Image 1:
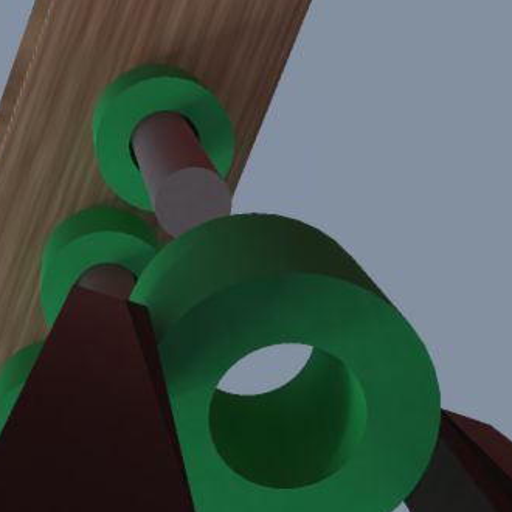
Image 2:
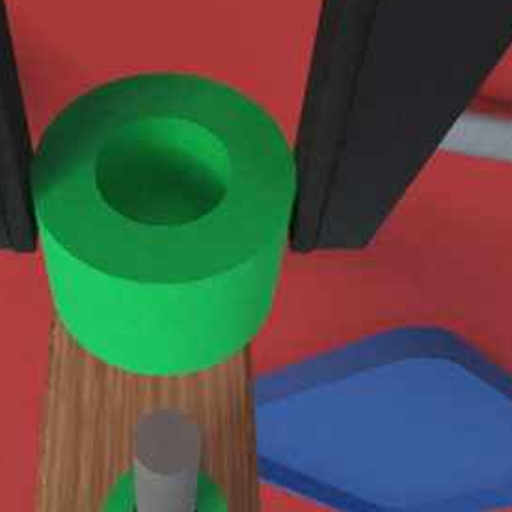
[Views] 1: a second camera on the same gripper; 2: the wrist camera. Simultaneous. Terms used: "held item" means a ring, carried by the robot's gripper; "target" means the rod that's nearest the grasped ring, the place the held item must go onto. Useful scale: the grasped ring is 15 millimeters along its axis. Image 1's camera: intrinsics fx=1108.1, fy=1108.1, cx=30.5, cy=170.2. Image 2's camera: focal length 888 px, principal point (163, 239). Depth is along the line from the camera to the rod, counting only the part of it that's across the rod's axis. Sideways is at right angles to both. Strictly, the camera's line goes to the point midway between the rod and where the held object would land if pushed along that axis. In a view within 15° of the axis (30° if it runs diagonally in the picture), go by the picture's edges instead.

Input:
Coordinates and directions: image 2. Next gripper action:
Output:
It's lined up and straight, so guide it straight on.
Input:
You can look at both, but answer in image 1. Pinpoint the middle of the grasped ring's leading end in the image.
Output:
(249, 334)
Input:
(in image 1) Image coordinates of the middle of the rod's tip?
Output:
(193, 204)
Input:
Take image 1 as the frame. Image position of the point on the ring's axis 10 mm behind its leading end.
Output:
(272, 384)
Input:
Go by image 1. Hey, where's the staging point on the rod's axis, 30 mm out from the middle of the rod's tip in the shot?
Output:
(233, 287)
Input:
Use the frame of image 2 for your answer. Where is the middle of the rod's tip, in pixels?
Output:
(166, 440)
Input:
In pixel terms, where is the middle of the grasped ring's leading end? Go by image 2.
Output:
(163, 273)
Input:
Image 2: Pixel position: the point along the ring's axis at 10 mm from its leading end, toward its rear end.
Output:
(163, 210)
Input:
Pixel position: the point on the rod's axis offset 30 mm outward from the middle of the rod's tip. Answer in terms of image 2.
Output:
(168, 332)
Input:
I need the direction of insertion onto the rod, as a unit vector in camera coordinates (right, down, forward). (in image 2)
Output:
[0.00, 0.55, 0.83]
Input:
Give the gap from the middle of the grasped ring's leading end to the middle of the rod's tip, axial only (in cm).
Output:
4.17
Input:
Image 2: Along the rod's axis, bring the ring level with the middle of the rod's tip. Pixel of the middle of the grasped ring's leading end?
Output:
(162, 441)
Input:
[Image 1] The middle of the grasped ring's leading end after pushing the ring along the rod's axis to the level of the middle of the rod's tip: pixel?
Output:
(188, 204)
